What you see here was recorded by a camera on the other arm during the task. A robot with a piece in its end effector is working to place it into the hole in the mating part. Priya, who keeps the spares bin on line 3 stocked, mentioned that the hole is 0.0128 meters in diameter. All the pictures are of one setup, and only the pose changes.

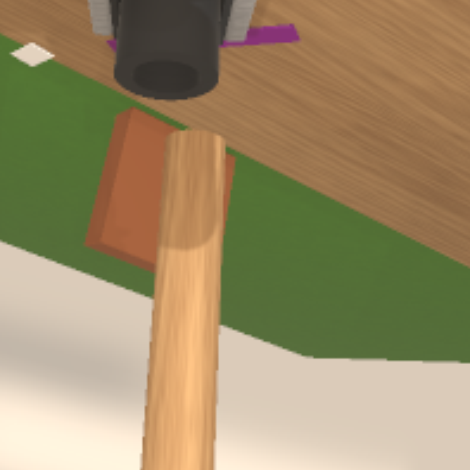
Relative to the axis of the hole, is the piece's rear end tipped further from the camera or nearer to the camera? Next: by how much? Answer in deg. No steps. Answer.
0 degrees

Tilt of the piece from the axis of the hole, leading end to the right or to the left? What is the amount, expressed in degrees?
1 degree right
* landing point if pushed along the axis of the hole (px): [196, 103]

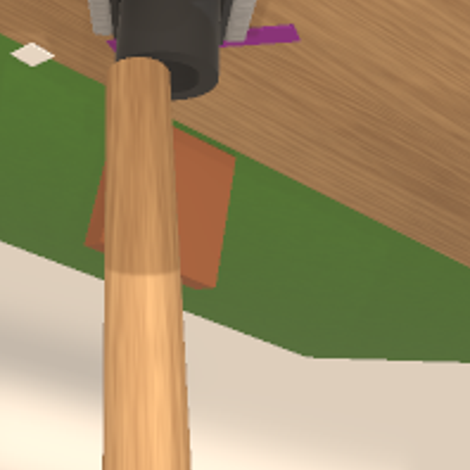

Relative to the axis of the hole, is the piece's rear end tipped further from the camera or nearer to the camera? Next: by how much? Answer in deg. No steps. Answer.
8 degrees nearer

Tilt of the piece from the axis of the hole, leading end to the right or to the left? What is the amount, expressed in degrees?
5 degrees left
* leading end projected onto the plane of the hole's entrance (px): [138, 67]

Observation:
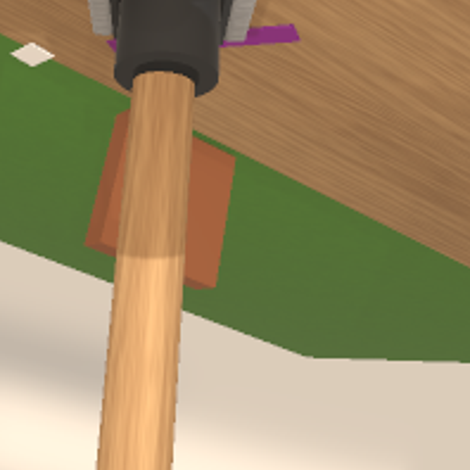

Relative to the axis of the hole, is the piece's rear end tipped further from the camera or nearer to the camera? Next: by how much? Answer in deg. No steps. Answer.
4 degrees further

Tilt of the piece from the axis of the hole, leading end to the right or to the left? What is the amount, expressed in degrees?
1 degree right
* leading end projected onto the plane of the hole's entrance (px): [164, 78]

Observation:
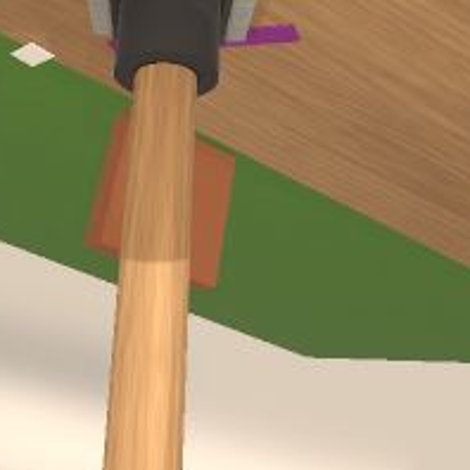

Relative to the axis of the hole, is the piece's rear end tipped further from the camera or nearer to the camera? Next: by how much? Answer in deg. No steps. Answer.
0 degrees

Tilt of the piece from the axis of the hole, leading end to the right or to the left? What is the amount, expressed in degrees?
0 degrees
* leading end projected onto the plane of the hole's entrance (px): [165, 77]

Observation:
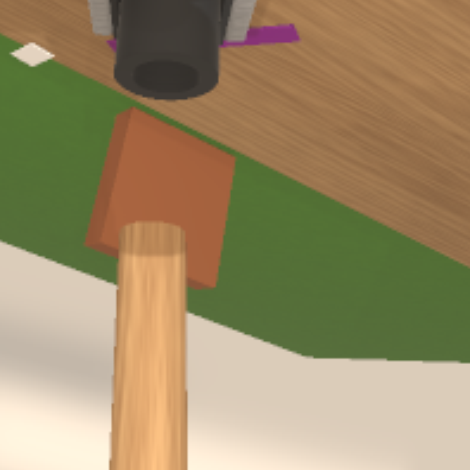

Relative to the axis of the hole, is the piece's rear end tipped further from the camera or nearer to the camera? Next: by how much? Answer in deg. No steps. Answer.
4 degrees nearer

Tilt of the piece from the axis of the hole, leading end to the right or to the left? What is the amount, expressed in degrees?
2 degrees left
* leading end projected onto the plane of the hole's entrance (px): [161, 88]

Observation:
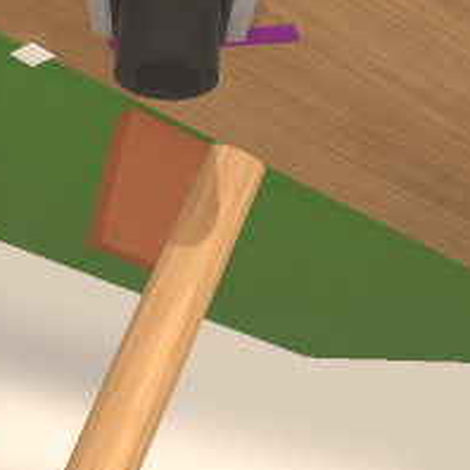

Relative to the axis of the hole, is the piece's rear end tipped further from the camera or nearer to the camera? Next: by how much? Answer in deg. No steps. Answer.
6 degrees further

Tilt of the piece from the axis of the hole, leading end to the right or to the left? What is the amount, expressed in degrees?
21 degrees right
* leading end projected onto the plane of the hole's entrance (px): [237, 106]

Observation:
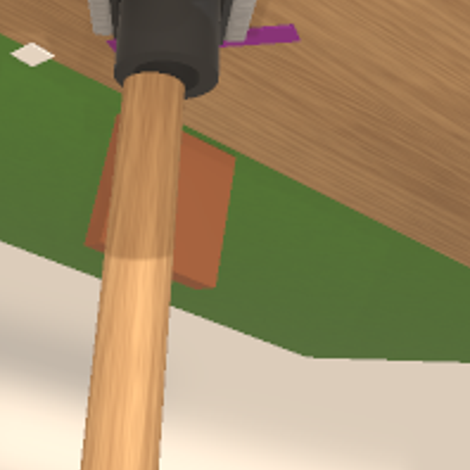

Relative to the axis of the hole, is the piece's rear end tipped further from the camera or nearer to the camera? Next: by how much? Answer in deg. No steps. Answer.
1 degree nearer

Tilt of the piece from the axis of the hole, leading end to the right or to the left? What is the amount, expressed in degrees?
1 degree right
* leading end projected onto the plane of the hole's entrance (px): [154, 82]
